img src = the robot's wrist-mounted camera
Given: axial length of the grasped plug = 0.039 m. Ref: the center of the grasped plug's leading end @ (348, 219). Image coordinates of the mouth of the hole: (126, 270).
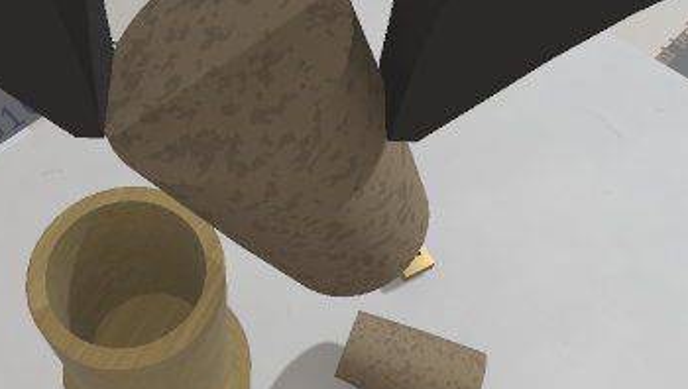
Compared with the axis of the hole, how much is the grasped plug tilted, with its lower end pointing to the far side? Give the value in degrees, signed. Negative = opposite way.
+2

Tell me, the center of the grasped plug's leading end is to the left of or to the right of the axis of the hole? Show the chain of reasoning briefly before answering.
Lower end at (348, 219), hole at (126, 270)
Gap along the axis ≈ 15.3 mm
Pushed straight in, it lands at (335, 267)
Its miss has a component of 209.6 px right
Scale that way ≈ 6.49 px/mm
Offset = 209.6 / 6.49 = 32.3 mm
=> right
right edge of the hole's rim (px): (206, 268)
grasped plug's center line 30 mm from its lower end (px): (257, 107)
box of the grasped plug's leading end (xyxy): [275, 149, 429, 296]
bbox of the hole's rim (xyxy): [44, 201, 205, 348]
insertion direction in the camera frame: [0.00, 0.52, 0.85]
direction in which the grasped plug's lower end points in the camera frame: [0.43, 0.42, 0.80]
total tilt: 26 degrees
